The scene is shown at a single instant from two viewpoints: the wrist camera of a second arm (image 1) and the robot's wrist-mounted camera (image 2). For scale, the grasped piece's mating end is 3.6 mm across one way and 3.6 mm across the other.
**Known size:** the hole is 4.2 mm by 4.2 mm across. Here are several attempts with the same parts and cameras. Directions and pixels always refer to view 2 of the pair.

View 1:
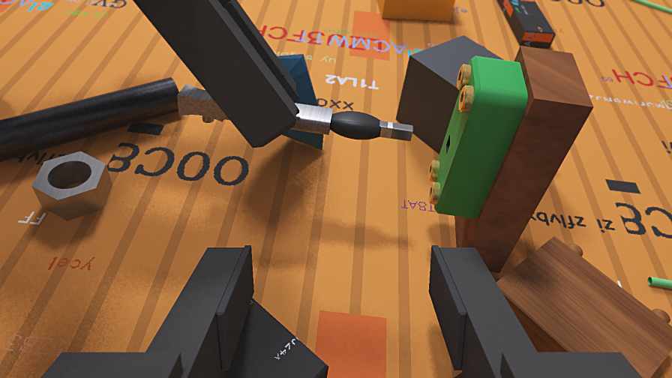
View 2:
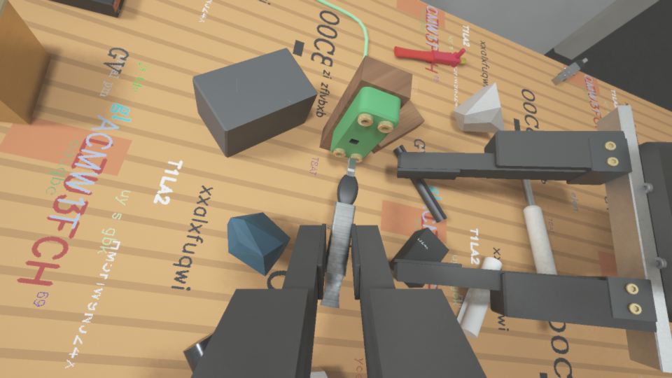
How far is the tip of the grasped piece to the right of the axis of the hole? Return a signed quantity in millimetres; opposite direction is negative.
1

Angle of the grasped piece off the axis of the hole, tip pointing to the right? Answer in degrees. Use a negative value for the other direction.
0

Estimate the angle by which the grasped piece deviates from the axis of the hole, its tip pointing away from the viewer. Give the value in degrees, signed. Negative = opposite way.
0

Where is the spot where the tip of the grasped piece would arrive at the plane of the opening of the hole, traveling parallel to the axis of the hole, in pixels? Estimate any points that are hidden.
[355, 139]

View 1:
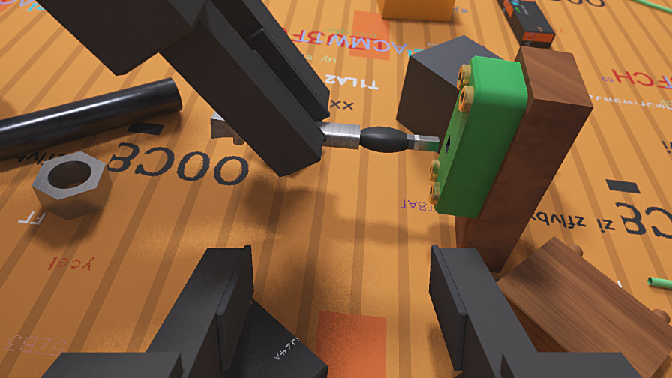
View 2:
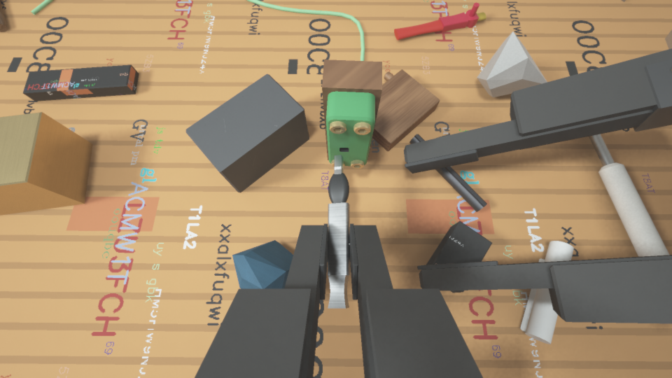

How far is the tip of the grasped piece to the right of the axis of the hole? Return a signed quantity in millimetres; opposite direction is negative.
-2

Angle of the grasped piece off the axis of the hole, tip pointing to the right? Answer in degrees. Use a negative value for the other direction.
-3

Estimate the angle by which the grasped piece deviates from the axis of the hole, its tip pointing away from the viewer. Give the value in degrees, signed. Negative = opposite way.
-2

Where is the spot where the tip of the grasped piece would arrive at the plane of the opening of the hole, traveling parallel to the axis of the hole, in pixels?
[339, 152]

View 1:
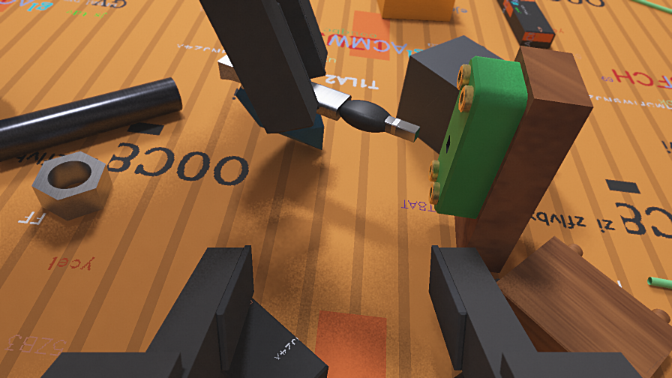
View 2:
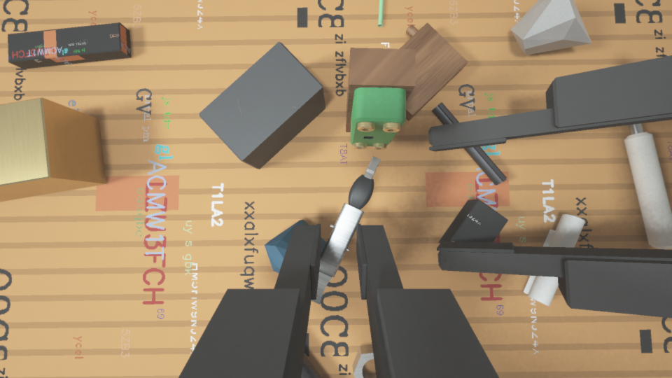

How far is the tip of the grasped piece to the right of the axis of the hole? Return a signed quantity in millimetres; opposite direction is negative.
4

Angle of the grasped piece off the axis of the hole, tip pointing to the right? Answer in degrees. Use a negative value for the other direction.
23

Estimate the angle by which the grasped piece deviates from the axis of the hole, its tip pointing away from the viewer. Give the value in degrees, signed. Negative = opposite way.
-1

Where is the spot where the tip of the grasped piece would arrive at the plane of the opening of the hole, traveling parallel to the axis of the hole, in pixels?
[377, 135]

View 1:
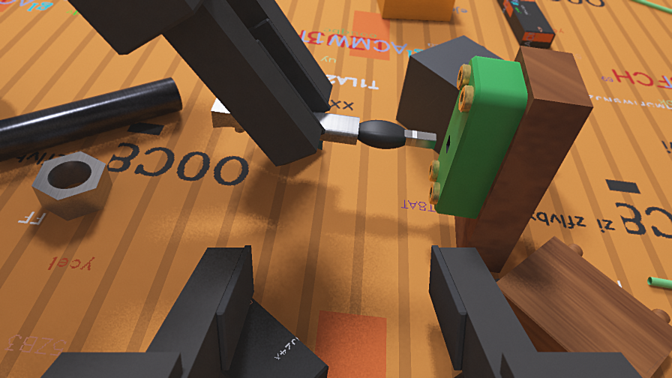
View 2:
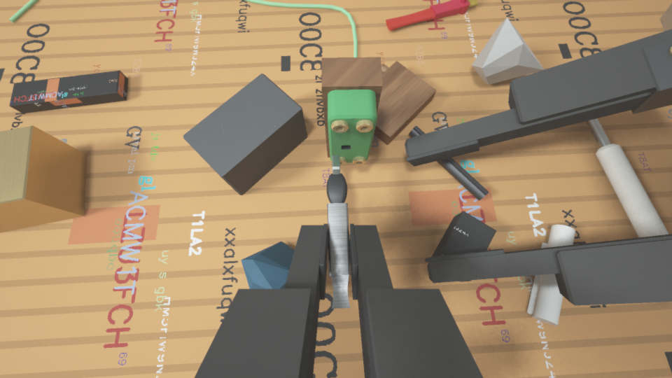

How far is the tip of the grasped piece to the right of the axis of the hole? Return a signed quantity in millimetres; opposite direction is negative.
-5

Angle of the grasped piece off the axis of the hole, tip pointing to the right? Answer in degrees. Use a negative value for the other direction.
-1

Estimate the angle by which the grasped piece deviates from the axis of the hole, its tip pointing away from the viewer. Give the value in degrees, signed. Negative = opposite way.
0

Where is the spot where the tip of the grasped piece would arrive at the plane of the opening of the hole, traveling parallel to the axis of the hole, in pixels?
[335, 150]

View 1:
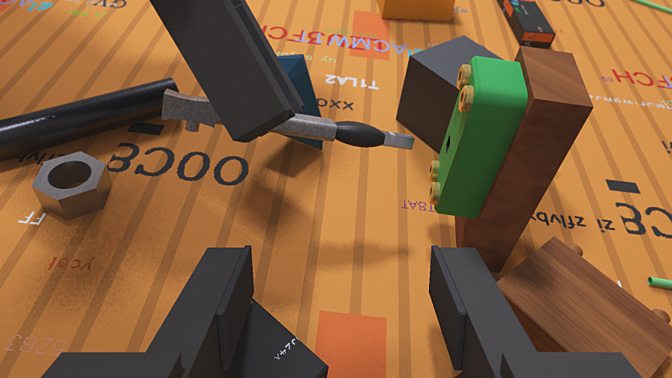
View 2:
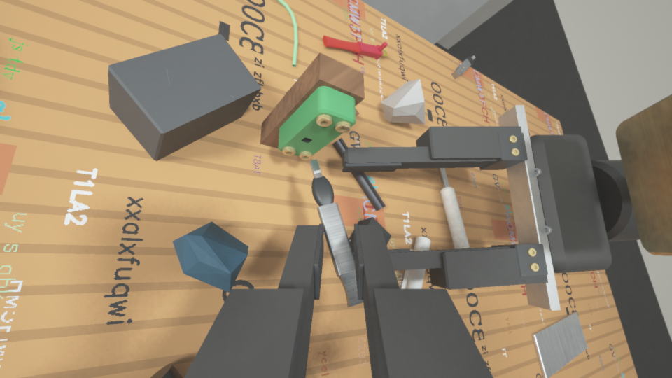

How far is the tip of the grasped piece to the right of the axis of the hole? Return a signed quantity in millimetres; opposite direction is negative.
3

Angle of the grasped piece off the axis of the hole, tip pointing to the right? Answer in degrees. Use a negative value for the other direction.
-16

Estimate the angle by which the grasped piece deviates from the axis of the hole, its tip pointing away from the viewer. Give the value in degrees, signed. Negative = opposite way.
4

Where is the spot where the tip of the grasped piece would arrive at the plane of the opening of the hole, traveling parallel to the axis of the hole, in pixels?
[313, 140]

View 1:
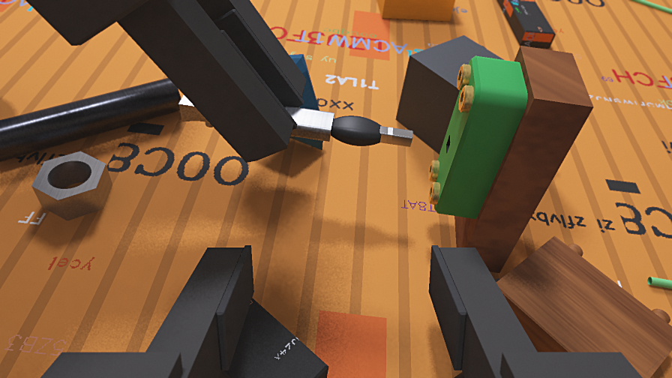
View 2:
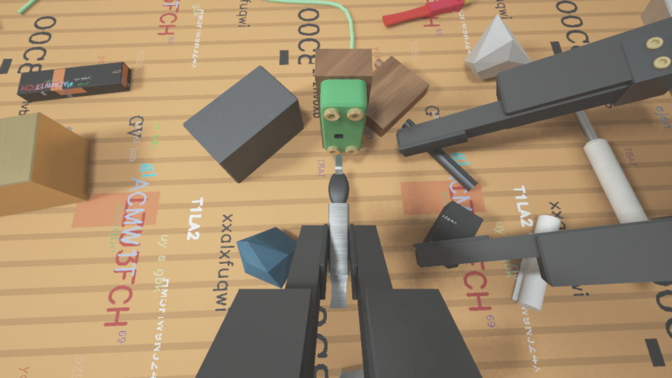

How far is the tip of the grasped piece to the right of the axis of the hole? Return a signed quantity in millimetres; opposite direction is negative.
0

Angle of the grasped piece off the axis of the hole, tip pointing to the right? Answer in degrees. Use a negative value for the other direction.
0

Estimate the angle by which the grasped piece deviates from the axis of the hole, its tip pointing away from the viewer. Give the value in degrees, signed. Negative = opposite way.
0

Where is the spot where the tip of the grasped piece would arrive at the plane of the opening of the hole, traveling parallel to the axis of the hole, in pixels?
[338, 136]
